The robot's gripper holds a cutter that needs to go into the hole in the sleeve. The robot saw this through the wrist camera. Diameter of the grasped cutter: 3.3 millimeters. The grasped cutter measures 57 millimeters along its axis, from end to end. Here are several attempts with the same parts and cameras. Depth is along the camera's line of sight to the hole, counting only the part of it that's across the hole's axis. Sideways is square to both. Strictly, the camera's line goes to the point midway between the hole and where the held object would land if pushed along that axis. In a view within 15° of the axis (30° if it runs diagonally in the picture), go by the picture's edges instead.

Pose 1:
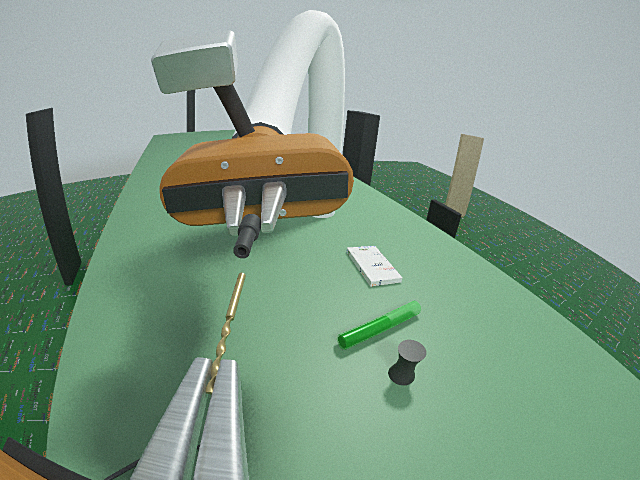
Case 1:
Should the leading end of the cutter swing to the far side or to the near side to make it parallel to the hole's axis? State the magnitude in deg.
0°

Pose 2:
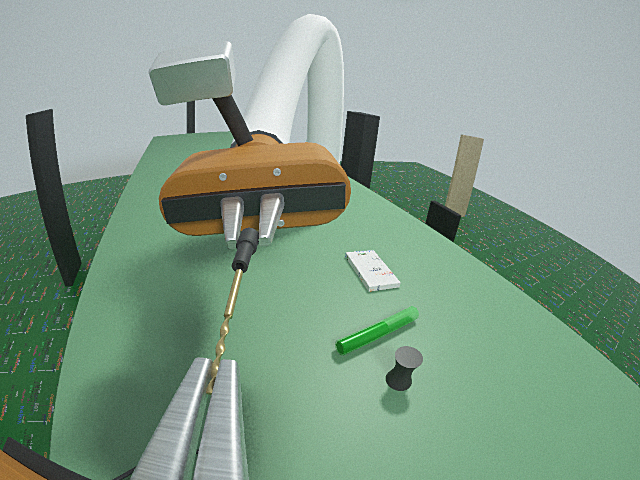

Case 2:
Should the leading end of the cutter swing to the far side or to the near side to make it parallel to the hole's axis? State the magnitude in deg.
2° to the far side

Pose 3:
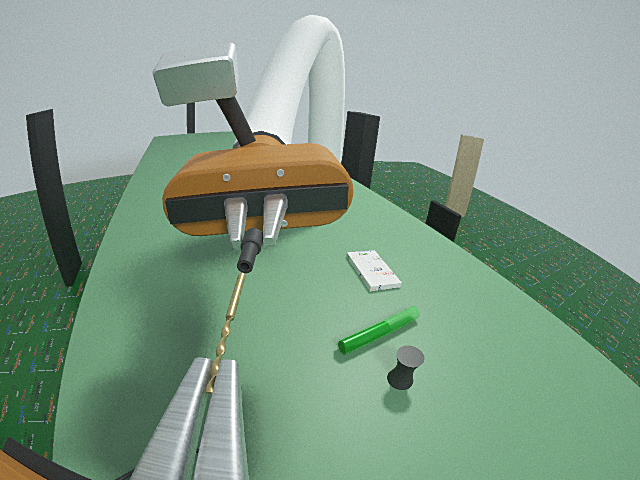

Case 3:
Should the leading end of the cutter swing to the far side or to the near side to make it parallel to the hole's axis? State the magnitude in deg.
0°
